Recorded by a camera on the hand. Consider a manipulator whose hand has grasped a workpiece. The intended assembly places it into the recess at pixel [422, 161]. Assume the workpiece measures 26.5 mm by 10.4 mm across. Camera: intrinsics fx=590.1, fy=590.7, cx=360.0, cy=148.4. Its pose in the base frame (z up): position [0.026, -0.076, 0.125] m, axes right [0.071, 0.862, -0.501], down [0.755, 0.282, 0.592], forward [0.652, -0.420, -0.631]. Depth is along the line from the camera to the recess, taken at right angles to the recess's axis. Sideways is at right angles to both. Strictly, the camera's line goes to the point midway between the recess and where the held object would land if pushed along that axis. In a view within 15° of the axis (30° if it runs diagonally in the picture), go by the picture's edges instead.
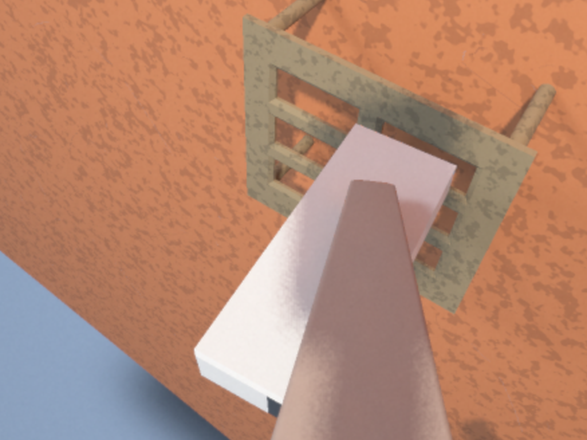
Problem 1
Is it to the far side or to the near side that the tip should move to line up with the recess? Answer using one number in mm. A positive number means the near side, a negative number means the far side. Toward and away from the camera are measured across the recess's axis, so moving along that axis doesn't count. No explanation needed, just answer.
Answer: -12
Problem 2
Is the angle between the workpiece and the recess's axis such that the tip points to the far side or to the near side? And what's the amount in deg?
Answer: Near side, 1°
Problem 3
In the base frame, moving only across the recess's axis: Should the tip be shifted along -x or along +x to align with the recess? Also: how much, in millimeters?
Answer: +x, 13 mm
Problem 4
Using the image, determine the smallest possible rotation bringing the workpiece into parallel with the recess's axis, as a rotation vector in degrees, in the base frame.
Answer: [4, -3, 0]
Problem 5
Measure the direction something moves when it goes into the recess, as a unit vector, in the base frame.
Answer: [0.00, 0.00, -1.00]
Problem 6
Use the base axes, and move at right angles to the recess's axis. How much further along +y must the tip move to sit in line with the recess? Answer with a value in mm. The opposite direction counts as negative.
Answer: -1
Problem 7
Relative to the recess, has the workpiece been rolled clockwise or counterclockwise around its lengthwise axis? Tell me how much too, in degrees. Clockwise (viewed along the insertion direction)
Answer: Counterclockwise, 1°
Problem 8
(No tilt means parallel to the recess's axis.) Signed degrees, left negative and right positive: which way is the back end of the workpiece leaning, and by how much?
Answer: +5°
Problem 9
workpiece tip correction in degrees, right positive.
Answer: 5
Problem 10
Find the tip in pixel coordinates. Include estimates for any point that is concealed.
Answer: (403, 156)
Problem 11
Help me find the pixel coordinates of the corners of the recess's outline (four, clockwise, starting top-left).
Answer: (381, 123), (475, 170), (463, 199), (375, 153)
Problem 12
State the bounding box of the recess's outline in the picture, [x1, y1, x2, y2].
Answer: [375, 123, 475, 199]
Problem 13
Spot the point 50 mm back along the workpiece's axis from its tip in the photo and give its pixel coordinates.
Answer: (301, 325)
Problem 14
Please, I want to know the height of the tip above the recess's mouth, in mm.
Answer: 13 mm
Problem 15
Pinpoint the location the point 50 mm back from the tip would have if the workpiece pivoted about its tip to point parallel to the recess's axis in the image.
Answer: (285, 311)
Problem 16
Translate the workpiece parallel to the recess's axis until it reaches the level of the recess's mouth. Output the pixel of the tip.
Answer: (425, 126)
